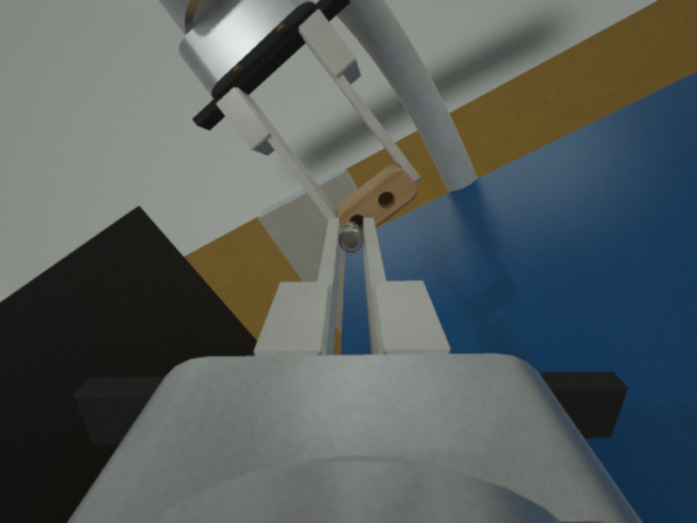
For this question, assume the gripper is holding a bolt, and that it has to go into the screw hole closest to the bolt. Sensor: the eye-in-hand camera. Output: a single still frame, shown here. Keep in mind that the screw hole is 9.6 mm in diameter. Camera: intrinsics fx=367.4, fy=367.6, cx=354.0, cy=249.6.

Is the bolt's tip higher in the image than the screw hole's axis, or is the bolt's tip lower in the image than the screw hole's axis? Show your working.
Tip at [351, 228], screw hole at [357, 222]
Gap along the axis ≈ 2.0 mm
Pushed straight in, it lands at [351, 227]
Its miss has a component of 4.8 px down in the image
Scale that way ≈ 1.72 px/mm
Offset = 4.8 / 1.72 = 2.8 mm
=> lower

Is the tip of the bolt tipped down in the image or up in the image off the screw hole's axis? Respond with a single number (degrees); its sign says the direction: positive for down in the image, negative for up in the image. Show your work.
Tip at [351, 228]
20 mm back along its center line: [351, 237]
If it were straight, that would be at [351, 237]
The difference has a component of 0.0 px down in the image
At about 1.89 px/mm, that's 0.0 / 1.89 = 0.0 mm
Its tail end leans asin(0.0 / 20) = 0° that way
=> 0

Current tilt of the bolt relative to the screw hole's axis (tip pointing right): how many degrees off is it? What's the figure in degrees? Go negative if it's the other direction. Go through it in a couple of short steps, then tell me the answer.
Tip at [351, 228]
20 mm back along its center line: [351, 237]
If it were straight, that would be at [351, 237]
The difference has a component of 0.0 px left
At about 1.95 px/mm, that's 0.0 / 1.95 = 0.0 mm
Its tail end leans asin(0.0 / 20) = 0° that way
=> 0

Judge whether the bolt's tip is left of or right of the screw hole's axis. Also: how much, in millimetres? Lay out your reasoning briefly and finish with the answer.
Tip at [351, 228], screw hole at [357, 222]
Gap along the axis ≈ 2.0 mm
Pushed straight in, it lands at [351, 227]
Its miss has a component of 6.2 px left
Scale that way ≈ 1.76 px/mm
Offset = 6.2 / 1.76 = 3.5 mm
=> left, 3.5 mm
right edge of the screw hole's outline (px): [365, 222]
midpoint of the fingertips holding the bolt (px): [351, 237]
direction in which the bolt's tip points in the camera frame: [-0.01, -0.29, 0.96]
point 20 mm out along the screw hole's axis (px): [358, 231]
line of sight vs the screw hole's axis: 13 deg
